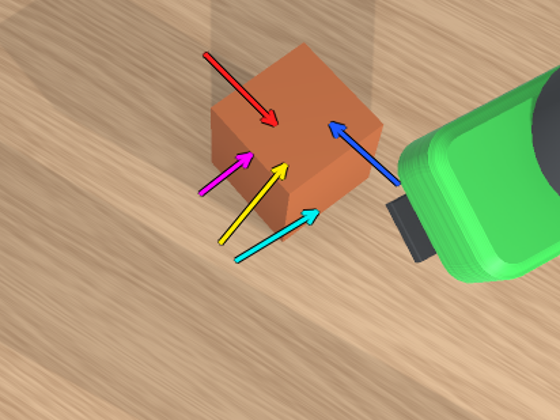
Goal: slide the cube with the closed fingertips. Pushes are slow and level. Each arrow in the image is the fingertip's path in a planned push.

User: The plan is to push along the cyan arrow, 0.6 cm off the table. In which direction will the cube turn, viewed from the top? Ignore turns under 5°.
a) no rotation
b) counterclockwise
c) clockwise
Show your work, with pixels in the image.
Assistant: The push goes from (236, 260) to (316, 212).
In the image, it goes mostly right.
The center of mass is at (293, 144). Projected to the push's height, it's at (290, 164).
The push's line passes below the center of mass.
Pushing right, below the center of mass, turns it counterclockwise.
Answer: b
